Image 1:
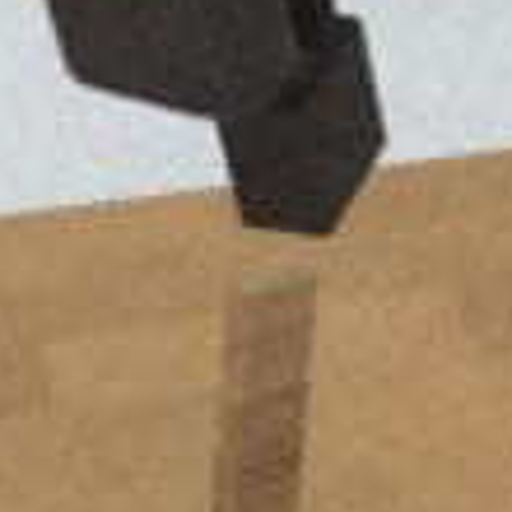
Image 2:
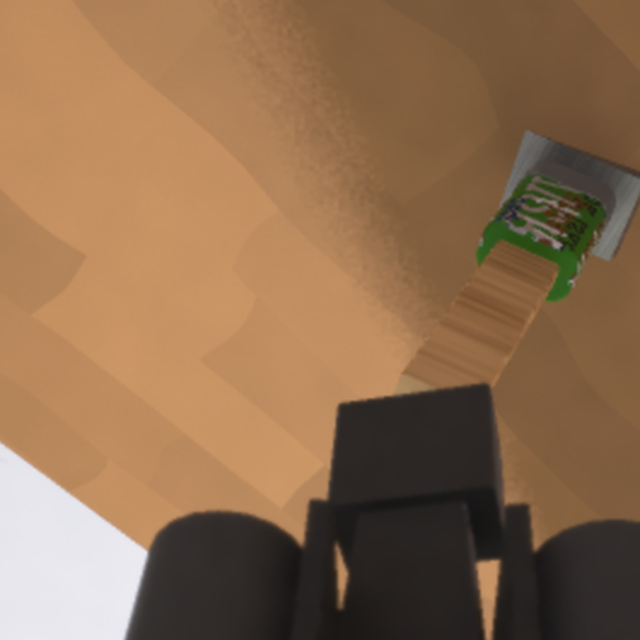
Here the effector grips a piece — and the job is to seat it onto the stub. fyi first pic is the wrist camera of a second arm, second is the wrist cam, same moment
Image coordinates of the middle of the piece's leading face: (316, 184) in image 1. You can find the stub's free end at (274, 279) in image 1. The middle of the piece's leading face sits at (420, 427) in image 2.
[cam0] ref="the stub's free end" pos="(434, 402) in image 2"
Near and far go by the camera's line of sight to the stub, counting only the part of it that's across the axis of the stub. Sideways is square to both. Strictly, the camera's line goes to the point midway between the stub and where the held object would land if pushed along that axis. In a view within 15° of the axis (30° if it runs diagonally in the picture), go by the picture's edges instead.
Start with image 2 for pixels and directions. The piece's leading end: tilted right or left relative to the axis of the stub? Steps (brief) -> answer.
Leading end at (420, 427)
20 mm back along its center line: (417, 567)
If it were straight, that would be at (345, 543)
The difference has a component of 73.3 px right
At about 10.84 px/mm, that's 73.3 / 10.84 = 6.8 mm
Its back end leans asin(6.8 / 20) = 20° that way, so its leading end points left
Answer: left
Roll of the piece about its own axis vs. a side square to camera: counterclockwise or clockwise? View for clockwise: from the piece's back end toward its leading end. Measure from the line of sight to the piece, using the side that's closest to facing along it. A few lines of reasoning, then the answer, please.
Across its leading end, its midline runs from (347, 437) to (496, 417)
Square to the camera, that would run from (345, 426) to (496, 429)
So it's rolled about 11° counterclockwise
Answer: counterclockwise
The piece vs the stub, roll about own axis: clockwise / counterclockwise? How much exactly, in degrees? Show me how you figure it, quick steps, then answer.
Across its leading end, its midline runs from (347, 437) to (496, 417)
Matched to the stub, that would run from (346, 412) to (493, 443)
So it's rolled about 25° counterclockwise
Answer: 25 deg counterclockwise
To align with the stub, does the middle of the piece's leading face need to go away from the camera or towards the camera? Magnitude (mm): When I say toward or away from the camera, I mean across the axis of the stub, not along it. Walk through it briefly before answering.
Image 2: leading end at (420, 427), stub at (434, 402)
Image 1: leading end at (316, 184), stub at (274, 279)
Let g be the gap along the axis, d the offset away from image 2's camera, and s the offset to the right in image 2
s ≈ 0.3 mm
In image 2 it looks 3.0 mm out along the axis: 0.61 g + 0.79 d = 3.0
In image 1 it looks 9.9 mm out along the axis: 0.89 g + 0.39 d - 0.23 s = 9.9
Solving: g = 14.4 mm, d = -7.3 mm
Answer: 7.3 mm away
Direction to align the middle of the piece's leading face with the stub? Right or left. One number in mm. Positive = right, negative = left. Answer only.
-0.3
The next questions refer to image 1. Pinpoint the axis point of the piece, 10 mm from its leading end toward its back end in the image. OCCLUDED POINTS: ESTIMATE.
(297, 105)
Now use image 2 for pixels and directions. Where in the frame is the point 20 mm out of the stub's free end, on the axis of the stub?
(371, 498)
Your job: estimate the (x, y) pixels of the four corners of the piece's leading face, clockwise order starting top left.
(336, 401), (489, 380), (501, 453), (357, 471)
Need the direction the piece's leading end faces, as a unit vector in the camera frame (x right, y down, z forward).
[0.02, -0.73, 0.68]
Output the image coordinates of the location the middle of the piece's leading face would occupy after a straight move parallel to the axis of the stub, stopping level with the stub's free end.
(464, 361)
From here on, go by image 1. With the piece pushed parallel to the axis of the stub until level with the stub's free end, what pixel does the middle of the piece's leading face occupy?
(304, 310)
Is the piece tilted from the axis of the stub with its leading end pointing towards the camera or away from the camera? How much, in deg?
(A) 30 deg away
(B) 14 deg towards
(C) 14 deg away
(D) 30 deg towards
C
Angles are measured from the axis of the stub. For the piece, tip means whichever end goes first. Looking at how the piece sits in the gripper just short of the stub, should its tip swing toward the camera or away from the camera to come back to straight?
Its tip should swing 14° toward the camera.
